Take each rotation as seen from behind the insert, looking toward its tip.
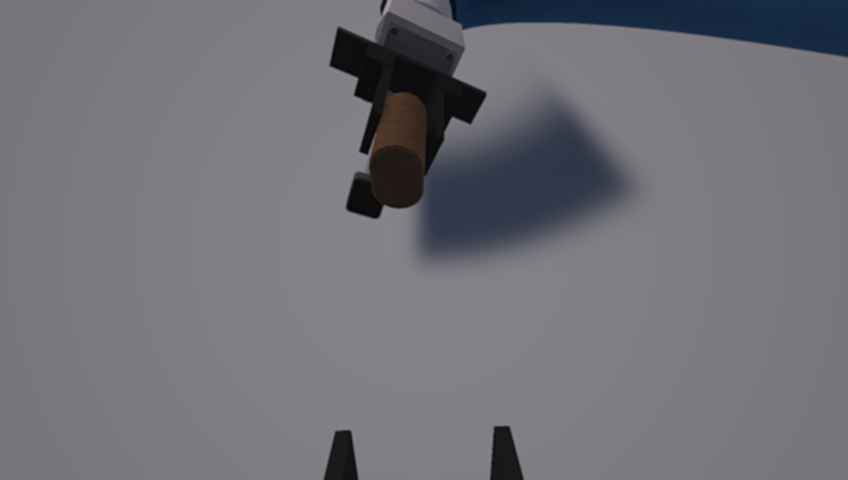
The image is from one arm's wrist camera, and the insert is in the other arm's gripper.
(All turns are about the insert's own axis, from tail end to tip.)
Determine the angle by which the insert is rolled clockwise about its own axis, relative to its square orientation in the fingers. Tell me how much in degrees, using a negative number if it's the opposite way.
22.9
